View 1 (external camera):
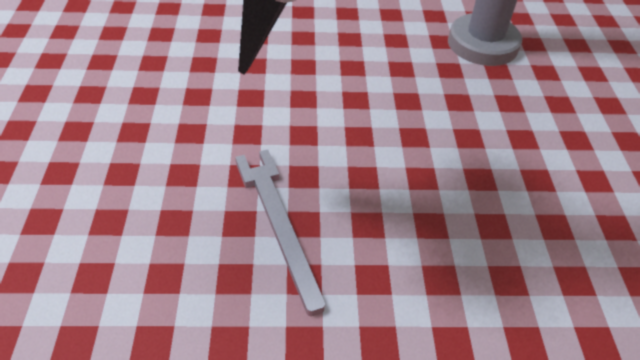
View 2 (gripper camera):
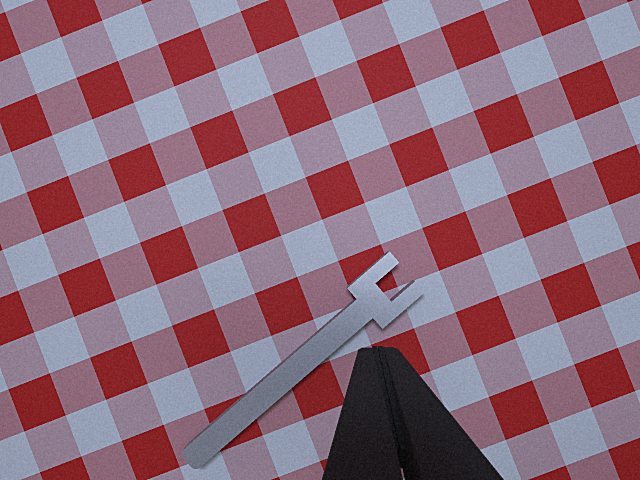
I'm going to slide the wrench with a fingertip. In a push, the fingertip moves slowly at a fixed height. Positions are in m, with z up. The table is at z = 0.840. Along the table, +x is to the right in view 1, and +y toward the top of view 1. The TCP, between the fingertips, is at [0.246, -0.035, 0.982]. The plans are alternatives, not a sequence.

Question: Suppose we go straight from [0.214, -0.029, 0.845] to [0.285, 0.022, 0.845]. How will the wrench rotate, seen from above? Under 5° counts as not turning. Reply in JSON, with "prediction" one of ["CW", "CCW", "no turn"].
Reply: {"prediction": "CW"}

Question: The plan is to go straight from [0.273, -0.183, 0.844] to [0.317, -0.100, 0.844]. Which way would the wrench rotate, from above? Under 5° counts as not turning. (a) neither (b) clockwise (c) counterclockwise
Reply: c

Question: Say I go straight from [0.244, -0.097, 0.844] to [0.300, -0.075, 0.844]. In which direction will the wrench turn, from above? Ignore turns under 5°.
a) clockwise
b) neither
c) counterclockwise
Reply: c

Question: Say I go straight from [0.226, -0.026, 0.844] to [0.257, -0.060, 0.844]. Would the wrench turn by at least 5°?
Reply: No.

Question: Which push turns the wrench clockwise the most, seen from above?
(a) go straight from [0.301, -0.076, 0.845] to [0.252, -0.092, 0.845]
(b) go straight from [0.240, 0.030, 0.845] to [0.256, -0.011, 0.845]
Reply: (a)

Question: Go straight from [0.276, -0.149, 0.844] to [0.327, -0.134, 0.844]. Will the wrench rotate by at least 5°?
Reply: Yes.

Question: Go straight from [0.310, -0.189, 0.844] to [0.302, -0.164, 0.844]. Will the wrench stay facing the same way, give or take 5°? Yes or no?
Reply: Yes

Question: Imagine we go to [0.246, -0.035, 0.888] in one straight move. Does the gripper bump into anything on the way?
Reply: No.

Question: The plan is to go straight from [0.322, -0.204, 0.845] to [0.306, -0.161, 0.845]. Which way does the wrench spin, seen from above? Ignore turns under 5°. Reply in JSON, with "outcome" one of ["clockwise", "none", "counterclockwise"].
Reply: {"outcome": "none"}

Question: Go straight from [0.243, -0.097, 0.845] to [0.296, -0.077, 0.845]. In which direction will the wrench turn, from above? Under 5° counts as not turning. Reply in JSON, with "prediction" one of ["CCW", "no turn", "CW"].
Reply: {"prediction": "CCW"}

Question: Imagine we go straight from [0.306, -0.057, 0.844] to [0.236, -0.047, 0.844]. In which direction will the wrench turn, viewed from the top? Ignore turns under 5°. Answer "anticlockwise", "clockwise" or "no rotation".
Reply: anticlockwise

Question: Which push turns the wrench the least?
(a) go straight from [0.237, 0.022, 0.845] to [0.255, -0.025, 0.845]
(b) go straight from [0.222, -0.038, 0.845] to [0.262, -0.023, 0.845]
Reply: (a)

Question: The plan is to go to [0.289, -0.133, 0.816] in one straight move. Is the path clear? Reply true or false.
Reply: false
